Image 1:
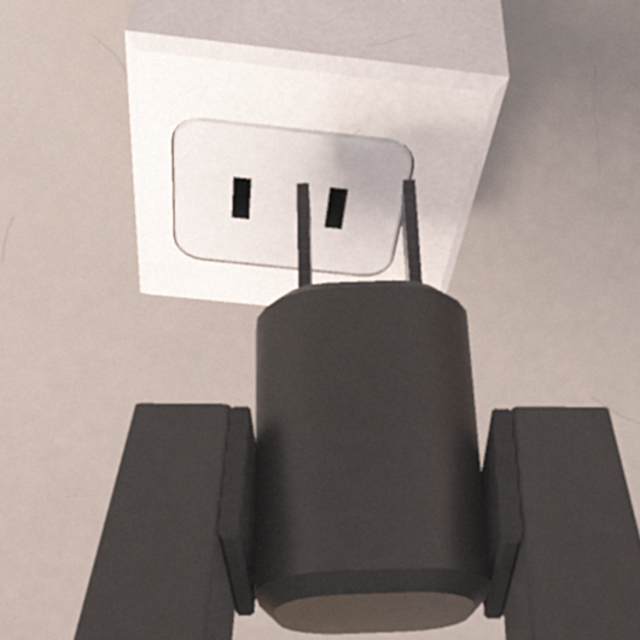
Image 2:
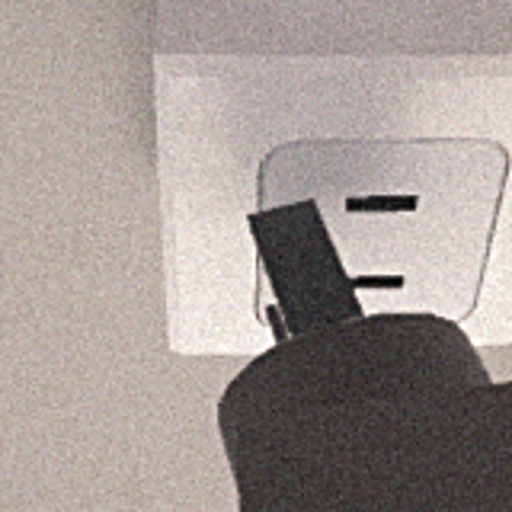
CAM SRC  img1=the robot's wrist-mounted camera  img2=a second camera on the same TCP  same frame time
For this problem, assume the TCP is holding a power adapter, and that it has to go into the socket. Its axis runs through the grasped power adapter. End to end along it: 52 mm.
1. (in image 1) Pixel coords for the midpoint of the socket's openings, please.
(288, 203)
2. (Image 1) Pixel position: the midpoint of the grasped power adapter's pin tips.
(355, 194)
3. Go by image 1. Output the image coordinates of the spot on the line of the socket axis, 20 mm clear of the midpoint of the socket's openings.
(280, 315)
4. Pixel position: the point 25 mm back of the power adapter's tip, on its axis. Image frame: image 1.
(363, 378)
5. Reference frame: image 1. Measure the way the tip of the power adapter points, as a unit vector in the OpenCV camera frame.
[-0.03, -0.92, 0.39]
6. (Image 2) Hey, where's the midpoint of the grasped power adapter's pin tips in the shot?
(287, 256)
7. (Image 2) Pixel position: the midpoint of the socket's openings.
(376, 245)
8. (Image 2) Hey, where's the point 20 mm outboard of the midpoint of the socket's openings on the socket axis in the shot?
(400, 402)
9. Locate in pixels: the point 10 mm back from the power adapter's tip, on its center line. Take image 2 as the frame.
(317, 333)
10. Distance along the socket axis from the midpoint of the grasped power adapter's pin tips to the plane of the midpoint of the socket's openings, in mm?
8.2 mm
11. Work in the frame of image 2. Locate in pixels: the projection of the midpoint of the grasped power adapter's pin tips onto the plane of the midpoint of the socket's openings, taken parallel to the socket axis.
(283, 194)
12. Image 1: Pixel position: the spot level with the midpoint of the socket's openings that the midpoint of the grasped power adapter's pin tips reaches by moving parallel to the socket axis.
(356, 150)
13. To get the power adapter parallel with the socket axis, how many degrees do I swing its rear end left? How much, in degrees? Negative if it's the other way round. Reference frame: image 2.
+12
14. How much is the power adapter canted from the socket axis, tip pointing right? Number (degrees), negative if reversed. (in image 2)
-12
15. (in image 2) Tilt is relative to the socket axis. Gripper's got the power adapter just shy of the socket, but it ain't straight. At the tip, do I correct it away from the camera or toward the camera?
Toward
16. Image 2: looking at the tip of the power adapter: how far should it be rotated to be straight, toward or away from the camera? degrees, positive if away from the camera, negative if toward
-3°
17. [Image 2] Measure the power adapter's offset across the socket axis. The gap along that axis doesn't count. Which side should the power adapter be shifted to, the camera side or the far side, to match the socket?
The far side, 9.2 mm.
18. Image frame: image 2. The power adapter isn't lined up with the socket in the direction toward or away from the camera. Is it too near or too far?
Too near
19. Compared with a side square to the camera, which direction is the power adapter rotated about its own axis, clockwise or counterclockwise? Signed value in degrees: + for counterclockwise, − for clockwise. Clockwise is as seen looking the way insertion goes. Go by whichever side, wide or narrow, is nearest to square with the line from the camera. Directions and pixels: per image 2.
-8
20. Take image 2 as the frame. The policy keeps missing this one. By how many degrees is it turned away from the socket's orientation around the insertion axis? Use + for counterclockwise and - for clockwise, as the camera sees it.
8°
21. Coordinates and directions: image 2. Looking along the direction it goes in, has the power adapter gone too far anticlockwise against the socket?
Yes
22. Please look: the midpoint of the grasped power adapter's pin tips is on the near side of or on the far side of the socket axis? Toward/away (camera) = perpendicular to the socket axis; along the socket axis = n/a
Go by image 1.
Near side
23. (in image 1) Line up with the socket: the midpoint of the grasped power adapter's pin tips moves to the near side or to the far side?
Far side
